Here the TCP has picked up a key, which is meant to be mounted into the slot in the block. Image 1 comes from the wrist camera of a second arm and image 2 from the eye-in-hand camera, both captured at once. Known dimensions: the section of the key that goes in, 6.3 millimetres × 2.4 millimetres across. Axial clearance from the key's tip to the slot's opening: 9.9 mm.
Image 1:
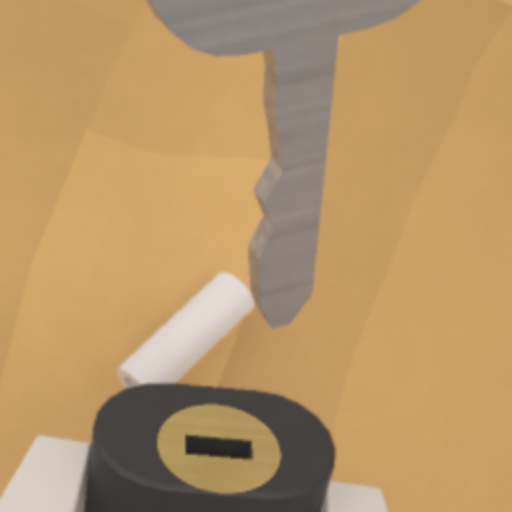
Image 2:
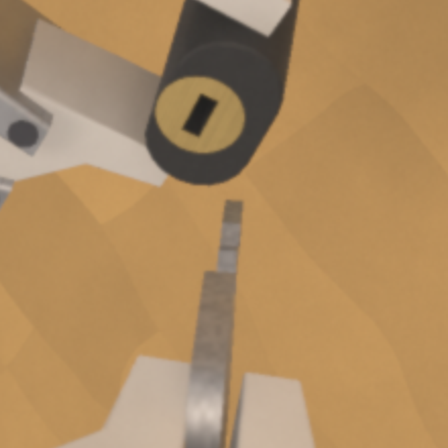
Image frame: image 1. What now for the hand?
Swing the key's back end 7° to the right, pivoting on its tip. Turn it 23° clockwise, as seen from its back end. Move the key 2.8 mm to the left and 9.4 mm toward the viewer. Then guide it straight in.
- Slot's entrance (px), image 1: (218, 447)
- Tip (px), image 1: (275, 319)
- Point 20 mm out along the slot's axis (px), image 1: (252, 288)
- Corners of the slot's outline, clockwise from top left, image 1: (184, 434), (251, 440), (253, 460), (185, 454)
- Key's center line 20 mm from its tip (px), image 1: (289, 141)
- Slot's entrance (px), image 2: (199, 115)
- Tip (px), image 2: (234, 206)
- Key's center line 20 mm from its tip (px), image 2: (224, 291)
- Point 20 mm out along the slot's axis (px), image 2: (178, 203)
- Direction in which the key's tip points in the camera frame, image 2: [0.13, -0.60, 0.79]
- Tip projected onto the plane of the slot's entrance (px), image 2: (242, 163)
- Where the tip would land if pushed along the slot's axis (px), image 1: (258, 392)
